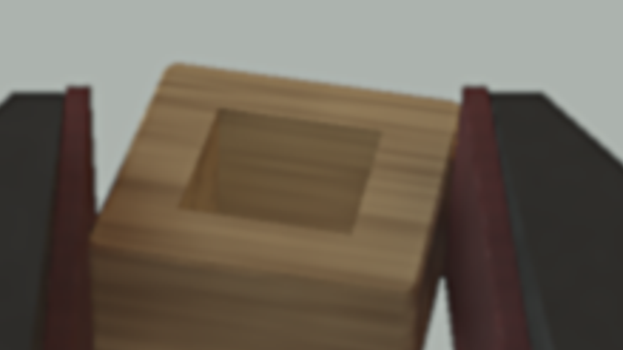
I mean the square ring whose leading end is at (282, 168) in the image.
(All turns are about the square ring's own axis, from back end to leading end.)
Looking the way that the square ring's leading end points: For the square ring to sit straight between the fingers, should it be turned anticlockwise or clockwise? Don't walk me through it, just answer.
clockwise

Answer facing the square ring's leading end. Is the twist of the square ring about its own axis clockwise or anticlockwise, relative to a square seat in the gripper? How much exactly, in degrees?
clockwise, 14°
